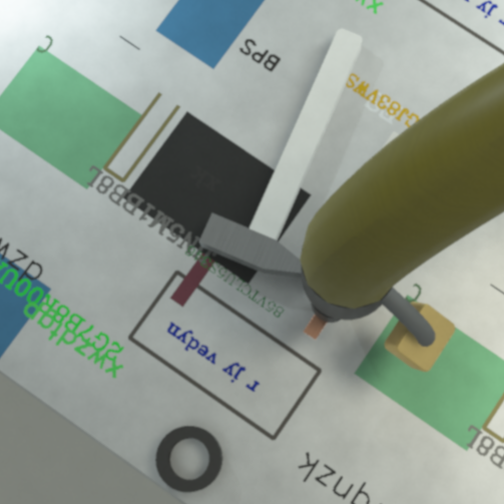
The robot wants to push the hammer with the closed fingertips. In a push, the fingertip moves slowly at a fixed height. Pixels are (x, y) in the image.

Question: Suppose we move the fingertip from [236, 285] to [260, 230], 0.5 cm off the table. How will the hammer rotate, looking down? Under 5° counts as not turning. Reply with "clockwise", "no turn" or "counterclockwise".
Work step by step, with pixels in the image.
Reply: In the image, it goes mostly up.
The center of mass is at [258, 236].
The push's line passes through the center of mass.
Pushing up, through the center of mass, slides it with almost no turn.
Answer: no turn
